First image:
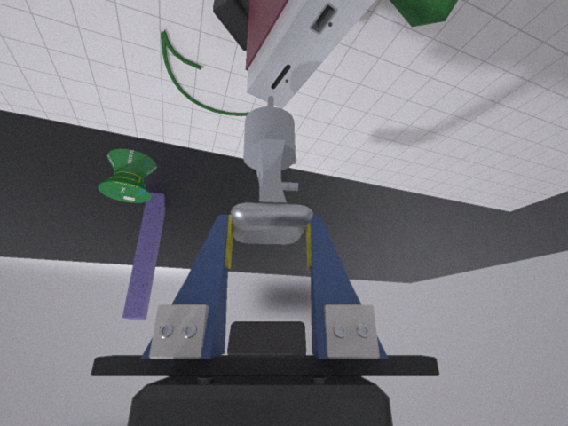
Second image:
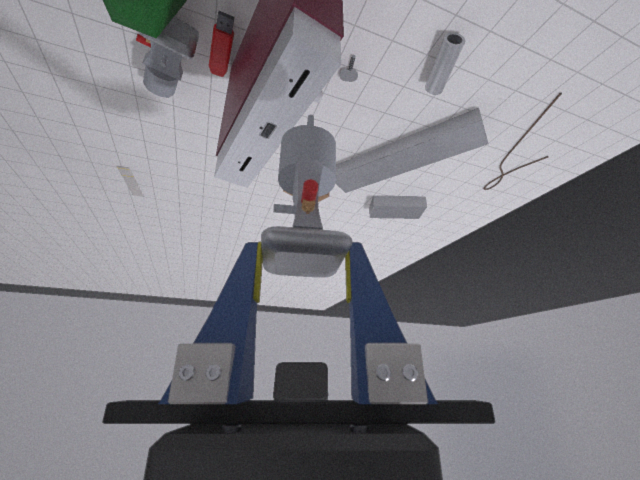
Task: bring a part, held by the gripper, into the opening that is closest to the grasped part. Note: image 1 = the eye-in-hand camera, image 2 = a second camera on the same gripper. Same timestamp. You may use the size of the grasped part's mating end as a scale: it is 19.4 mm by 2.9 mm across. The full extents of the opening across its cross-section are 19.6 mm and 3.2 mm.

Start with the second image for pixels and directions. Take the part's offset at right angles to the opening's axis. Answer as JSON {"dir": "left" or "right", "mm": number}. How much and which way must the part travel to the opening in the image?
{"dir": "left", "mm": 6.1}
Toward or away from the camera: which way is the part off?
Away from the camera
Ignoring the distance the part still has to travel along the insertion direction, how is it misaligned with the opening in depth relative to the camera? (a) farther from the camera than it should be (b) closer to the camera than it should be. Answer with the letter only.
a
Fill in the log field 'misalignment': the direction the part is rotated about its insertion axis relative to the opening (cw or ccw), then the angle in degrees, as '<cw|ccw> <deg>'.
ccw 25
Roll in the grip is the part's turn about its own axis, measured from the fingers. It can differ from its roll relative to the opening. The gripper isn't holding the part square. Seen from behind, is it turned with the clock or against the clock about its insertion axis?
It's turned with the clock.
